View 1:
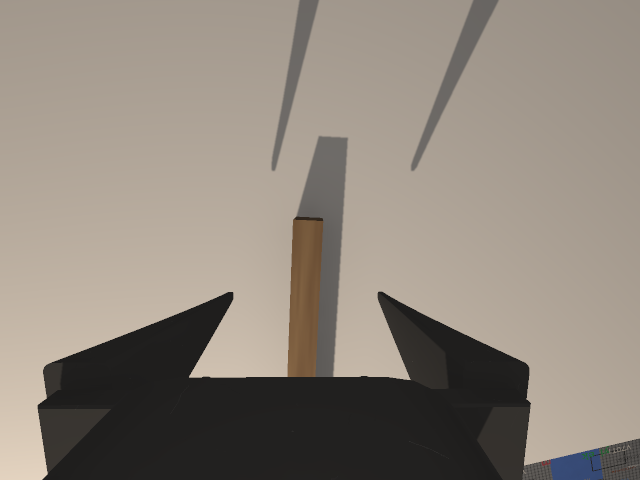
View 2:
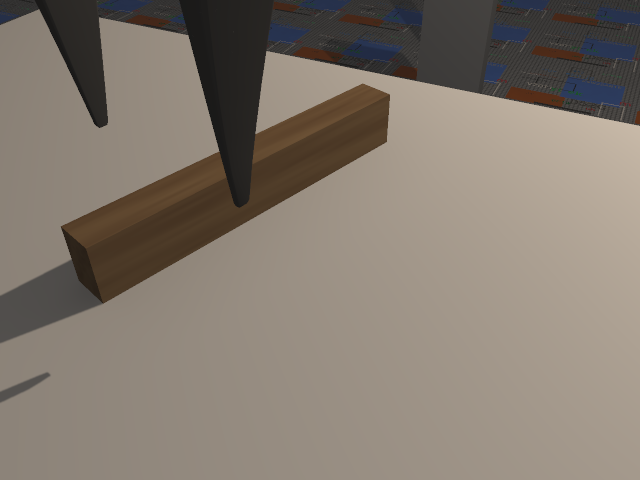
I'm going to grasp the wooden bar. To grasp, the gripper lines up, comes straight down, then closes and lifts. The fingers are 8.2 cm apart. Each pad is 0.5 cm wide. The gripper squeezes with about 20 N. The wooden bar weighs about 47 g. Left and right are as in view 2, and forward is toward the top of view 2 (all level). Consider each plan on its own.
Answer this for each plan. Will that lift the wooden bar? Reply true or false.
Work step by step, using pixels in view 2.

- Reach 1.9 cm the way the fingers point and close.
Open fingertips: (113, 165) and (243, 245)
Their height above the table: 2.0 cm
Way in: clear.
The fingers overlap it by 0.7 cm from their tips.
Width at the pads: 1.7 cm
Once gripped, the pads press on it head-on.
Weight: about 47 g
Center of mass: (252, 176), 4.0 cm horizontally from the middle of where it's gripped
The pads can hold that.
Answer: true

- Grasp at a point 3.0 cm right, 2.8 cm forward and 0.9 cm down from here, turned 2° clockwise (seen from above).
Open fingertips: (192, 113) and (322, 181)
Their height above the table: 3.0 cm
Way in: clear.
Between the pads: nothing. They close 0.3 cm short of it.
Answer: false
